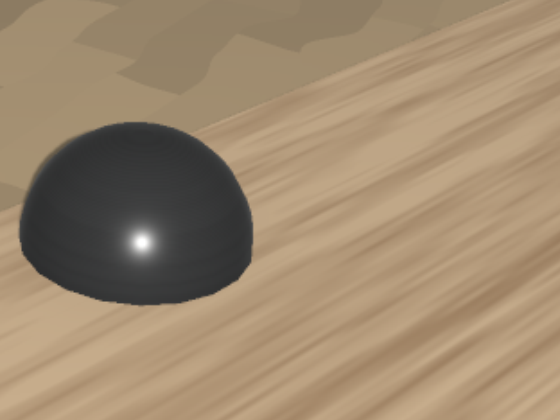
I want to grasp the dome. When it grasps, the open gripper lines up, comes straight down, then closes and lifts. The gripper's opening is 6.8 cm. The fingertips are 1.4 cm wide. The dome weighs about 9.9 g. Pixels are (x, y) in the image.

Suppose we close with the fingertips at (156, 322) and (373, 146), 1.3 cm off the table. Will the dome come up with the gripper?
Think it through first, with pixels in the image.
Way in: clear.
Between the pads: nothing. They close 0.4 cm to the side of it.
Answer: No.
